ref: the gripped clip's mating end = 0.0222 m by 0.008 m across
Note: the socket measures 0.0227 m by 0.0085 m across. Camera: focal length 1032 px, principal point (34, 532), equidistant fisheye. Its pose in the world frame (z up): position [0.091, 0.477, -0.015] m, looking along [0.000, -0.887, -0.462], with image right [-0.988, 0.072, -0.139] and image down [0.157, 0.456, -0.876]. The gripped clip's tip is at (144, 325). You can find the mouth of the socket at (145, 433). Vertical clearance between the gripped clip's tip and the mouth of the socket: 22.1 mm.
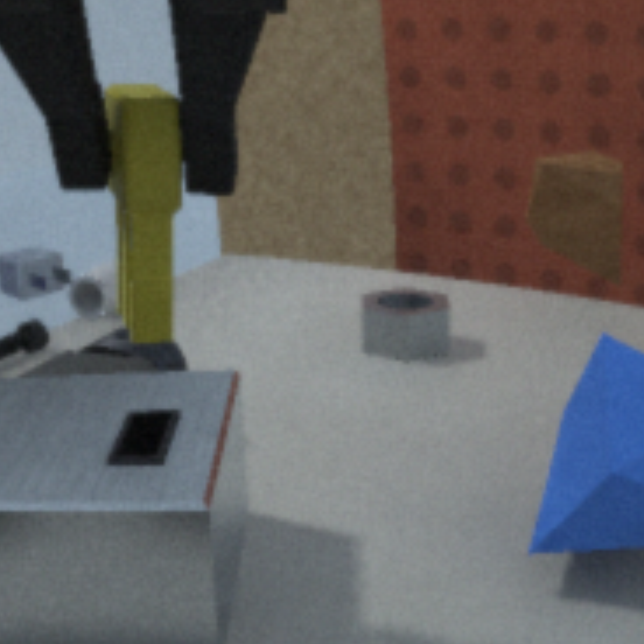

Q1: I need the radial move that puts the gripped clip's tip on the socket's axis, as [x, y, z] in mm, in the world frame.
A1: [2.7, 4.0, 0.0]
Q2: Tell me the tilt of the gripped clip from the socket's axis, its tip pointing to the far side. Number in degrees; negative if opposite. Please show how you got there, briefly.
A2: If it were straight, the gripped clip would be seen about 73° from end-on
It's seen about 71° from end-on
Its rear end leans 73 - 71 = 2° to the near side, so its tip points to the far side
Answer: 2
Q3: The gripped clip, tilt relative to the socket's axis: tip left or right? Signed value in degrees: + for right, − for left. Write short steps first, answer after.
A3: Tip at (144, 325)
30 mm back along its center line: (142, 182)
If it were straight, that would be at (127, 182)
The difference has a component of 14.8 px right
At about 5.11 px/mm, that's 14.8 / 5.11 = 2.9 mm
Its rear end leans asin(2.9 / 30) = 6° that way, so its tip points left
Answer: -6
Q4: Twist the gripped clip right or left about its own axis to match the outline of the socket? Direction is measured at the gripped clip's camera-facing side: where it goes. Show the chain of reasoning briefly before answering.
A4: Across its tip, its midline runs from (124, 327) to (163, 324)
Matched to the socket, that would run from (125, 324) to (163, 327)
So it's rolled about 19° right
Answer: Left
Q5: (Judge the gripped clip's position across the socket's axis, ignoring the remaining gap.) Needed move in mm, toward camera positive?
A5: 4.3 mm
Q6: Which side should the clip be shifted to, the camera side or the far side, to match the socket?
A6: The camera side, 4.3 mm.
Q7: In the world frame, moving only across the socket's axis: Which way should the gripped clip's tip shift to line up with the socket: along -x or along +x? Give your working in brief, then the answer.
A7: Move right ≈ -2.2 mm, along [-0.99, 0.13, 0.00]
Move to the far side ≈ -4.3 mm, along [-0.13, -0.99, 0.00]
x: -2.2 × -0.99 + -4.3 × -0.13 = 2.7 mm
Answer: +x
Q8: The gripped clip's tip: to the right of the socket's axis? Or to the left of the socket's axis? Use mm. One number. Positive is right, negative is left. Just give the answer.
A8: 2.2
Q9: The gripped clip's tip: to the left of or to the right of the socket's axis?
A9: Right
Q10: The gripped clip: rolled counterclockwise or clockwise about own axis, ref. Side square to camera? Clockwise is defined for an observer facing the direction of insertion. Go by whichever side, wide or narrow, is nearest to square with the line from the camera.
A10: Counterclockwise
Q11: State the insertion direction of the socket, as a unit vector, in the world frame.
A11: [0.00, 0.00, -1.00]
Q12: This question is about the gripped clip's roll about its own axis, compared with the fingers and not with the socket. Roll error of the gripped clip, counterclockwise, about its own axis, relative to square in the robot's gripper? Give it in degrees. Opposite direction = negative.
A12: 20
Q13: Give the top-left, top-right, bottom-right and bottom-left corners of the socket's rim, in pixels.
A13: (134, 413), (172, 412), (156, 456), (115, 456)
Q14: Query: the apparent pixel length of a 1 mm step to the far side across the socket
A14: 1.9
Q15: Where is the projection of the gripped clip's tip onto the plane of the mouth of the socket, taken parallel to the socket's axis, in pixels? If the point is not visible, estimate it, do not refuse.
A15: (154, 424)
